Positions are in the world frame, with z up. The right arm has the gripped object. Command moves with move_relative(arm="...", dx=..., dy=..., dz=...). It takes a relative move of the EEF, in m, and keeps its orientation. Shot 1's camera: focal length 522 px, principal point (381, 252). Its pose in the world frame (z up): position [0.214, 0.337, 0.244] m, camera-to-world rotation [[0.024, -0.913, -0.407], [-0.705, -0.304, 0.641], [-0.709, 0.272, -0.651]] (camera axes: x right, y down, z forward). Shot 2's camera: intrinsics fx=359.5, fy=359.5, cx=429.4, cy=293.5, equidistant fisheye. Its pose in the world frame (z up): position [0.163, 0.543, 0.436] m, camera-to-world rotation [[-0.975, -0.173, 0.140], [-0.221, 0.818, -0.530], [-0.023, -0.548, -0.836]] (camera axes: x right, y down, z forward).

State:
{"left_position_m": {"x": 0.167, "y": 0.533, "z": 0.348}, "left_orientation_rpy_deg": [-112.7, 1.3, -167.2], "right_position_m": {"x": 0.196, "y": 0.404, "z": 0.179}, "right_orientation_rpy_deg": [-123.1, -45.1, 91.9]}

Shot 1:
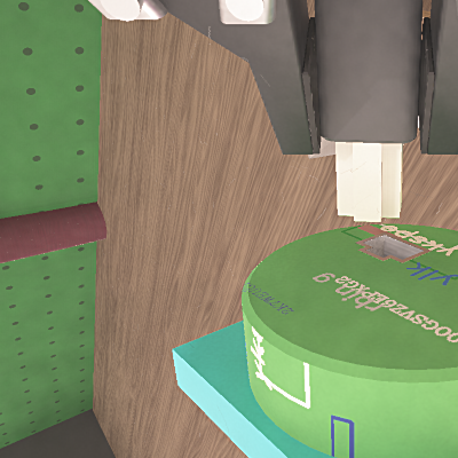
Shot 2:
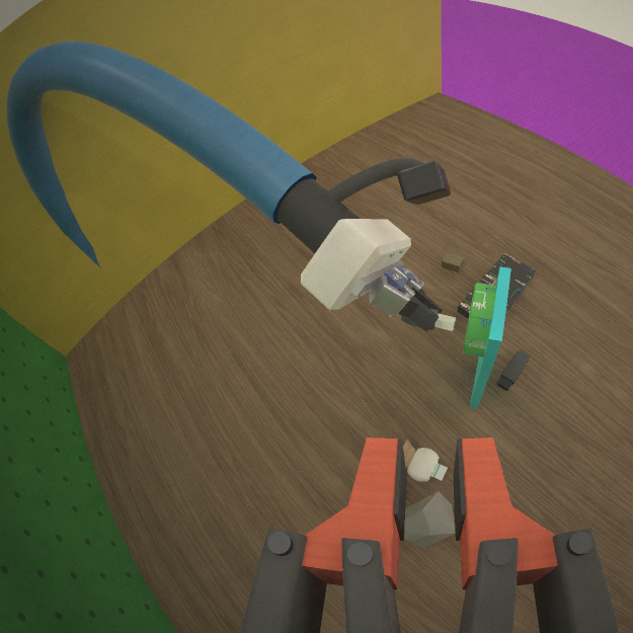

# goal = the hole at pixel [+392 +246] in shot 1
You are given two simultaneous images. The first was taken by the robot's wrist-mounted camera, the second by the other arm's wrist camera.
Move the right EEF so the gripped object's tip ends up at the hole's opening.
move_relative(arm="right", dx=-0.011, dy=0.002, dz=-0.009)
